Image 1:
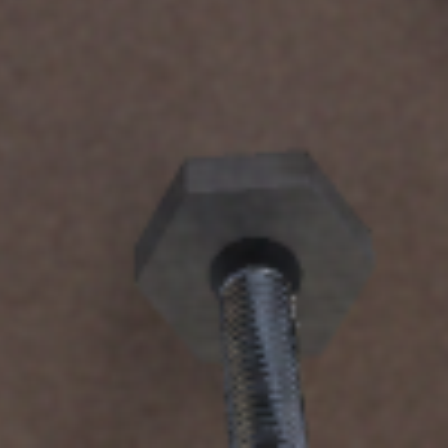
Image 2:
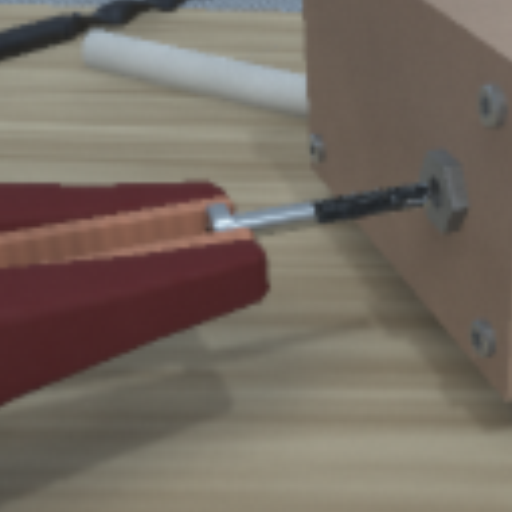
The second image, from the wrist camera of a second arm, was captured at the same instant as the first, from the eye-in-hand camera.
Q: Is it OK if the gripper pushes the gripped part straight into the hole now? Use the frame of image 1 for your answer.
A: Yes. It's lined up and straight, so push it straight in.
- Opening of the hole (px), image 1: [255, 275]
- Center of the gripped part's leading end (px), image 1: [255, 295]
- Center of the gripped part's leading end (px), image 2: [425, 193]
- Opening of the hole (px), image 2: [435, 192]
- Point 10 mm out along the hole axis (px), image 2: [353, 207]
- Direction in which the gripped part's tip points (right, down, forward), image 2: [0.90, -0.22, 0.38]
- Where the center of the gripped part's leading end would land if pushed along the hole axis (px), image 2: [435, 192]
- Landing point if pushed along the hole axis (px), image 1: [254, 274]
